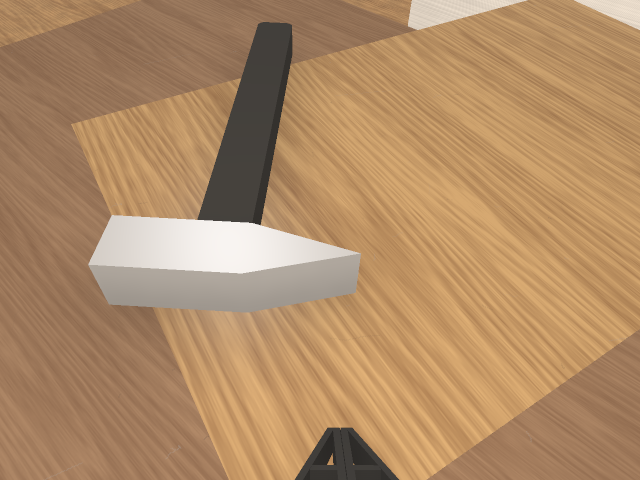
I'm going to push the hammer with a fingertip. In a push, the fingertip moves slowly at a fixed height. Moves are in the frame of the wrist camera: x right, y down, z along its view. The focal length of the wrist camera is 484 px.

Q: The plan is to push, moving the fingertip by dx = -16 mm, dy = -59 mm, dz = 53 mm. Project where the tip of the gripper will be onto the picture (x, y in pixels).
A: (295, 242)

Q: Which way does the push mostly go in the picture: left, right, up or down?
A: up

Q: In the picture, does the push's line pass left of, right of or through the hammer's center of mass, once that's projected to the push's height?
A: Right of it

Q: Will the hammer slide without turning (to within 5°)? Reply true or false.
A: false

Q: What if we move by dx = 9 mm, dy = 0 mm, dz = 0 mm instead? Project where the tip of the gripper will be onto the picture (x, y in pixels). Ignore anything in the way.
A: (369, 438)

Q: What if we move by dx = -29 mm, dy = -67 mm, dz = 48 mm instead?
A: (263, 223)

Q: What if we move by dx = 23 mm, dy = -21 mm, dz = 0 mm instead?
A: (416, 370)
